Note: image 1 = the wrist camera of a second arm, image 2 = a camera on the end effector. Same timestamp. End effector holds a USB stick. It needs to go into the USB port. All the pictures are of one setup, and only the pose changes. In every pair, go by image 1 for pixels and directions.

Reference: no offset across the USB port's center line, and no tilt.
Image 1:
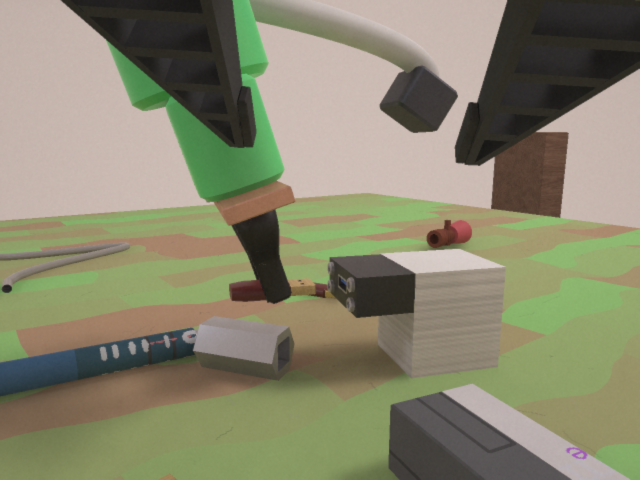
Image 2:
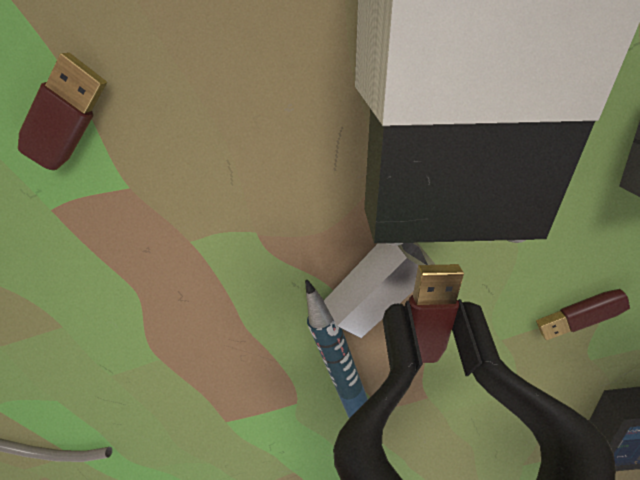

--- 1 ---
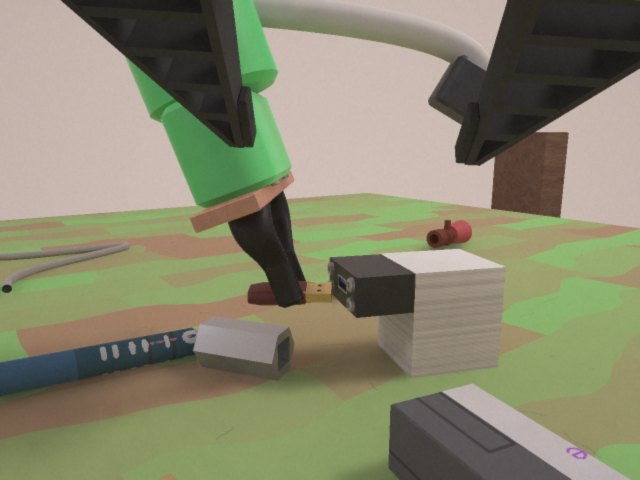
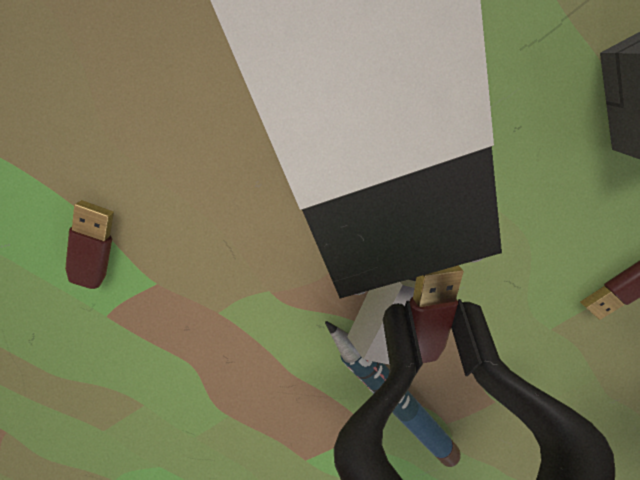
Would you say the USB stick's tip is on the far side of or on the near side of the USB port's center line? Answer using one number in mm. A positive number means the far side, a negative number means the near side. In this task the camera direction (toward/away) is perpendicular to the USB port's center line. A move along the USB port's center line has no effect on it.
-6.5

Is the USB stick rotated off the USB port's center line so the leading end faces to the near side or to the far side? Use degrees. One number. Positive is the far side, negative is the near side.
-19

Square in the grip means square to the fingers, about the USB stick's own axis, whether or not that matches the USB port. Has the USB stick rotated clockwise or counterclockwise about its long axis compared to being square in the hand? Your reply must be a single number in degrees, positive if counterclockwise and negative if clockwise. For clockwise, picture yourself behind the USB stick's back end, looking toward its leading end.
-10

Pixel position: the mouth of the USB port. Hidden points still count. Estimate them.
[342, 283]

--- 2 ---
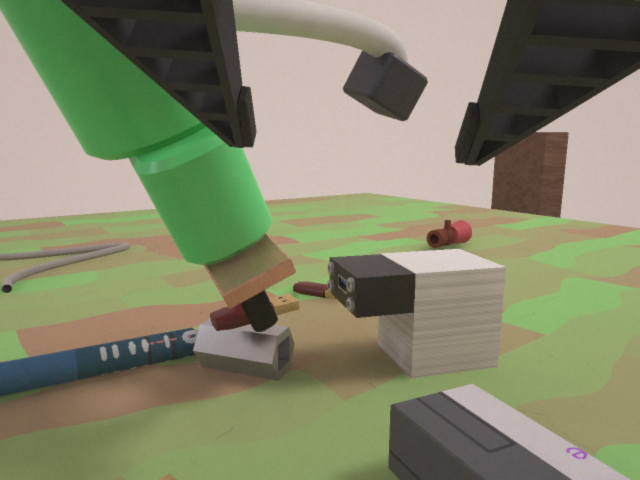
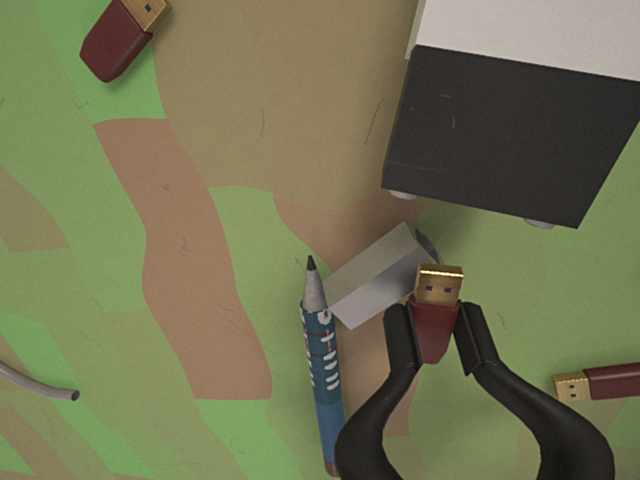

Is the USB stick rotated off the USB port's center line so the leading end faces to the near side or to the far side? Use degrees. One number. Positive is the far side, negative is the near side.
+6

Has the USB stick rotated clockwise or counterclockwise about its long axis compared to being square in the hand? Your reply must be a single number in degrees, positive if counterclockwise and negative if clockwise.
+12

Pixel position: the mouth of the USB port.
[342, 283]

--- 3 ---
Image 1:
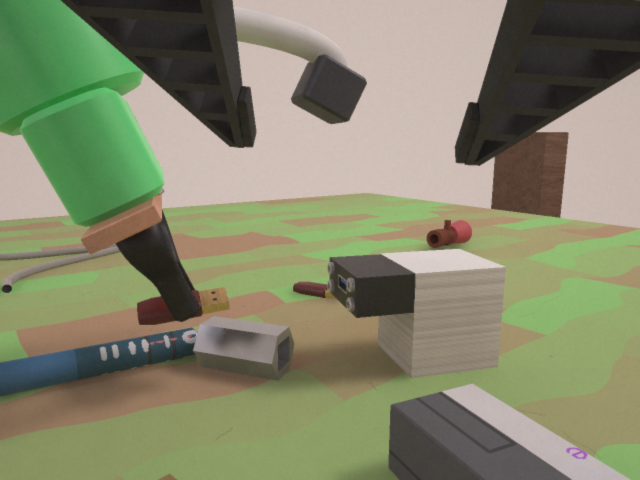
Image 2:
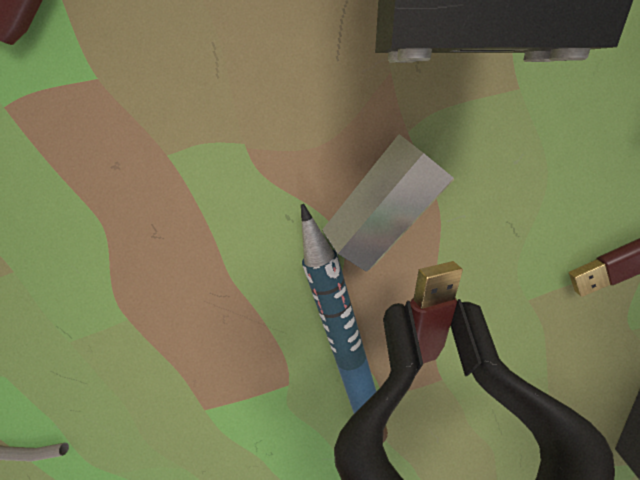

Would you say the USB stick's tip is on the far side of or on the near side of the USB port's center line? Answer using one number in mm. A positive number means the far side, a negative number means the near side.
+0.6

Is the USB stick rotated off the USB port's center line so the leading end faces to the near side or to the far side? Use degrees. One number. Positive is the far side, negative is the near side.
-1

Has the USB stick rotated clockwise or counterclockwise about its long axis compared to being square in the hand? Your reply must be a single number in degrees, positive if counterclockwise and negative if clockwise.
-17

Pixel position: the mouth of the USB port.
[342, 283]

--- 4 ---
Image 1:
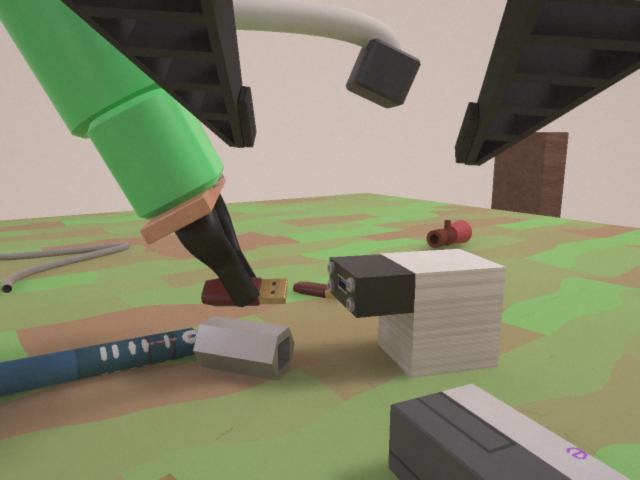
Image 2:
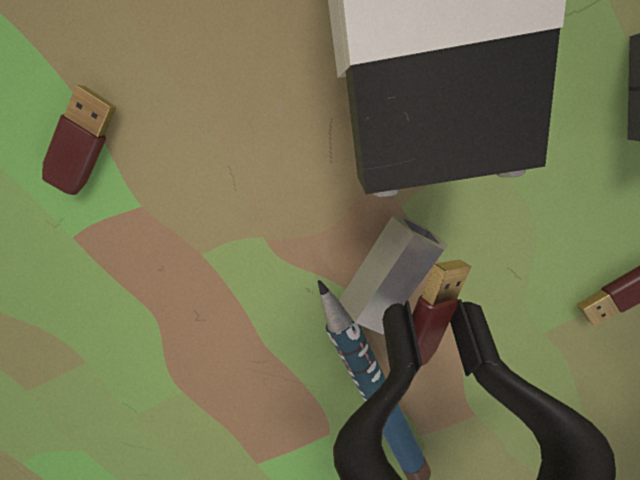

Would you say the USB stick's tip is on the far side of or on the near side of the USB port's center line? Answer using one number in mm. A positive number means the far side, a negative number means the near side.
-2.3

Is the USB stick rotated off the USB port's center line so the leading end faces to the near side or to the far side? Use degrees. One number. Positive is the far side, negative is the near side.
-20

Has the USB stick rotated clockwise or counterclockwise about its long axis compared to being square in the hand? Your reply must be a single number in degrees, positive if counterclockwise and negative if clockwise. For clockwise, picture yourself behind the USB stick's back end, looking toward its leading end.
-31

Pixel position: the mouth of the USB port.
[342, 283]

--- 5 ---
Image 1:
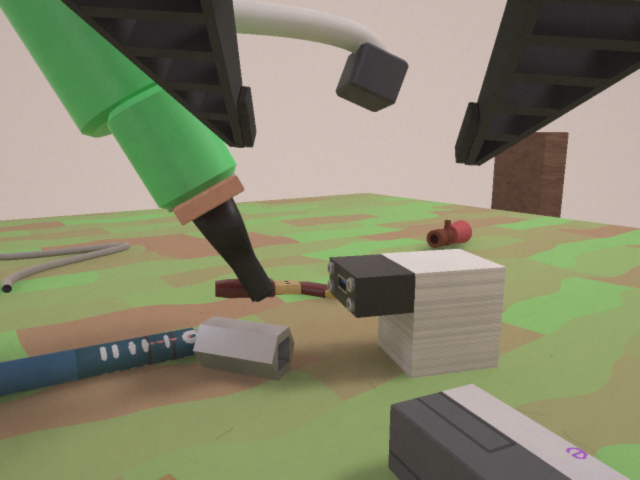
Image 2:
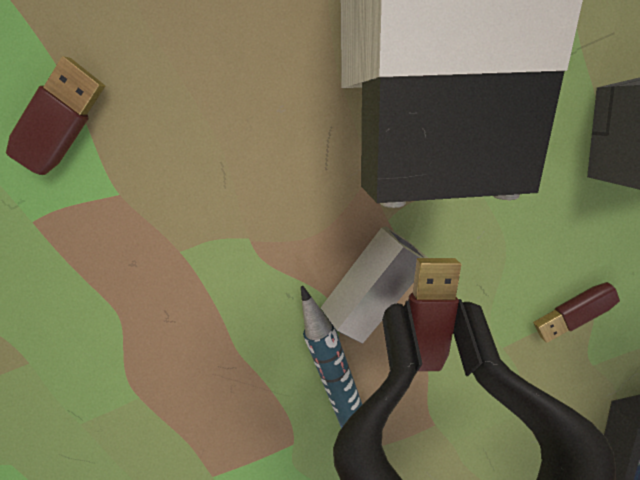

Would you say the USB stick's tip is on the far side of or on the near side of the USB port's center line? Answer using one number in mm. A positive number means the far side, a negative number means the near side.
-0.1

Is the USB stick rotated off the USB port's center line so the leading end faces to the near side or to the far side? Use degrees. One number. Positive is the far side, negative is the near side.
-2

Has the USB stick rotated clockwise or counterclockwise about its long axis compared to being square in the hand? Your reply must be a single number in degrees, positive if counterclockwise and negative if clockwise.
0

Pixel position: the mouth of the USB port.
[342, 283]
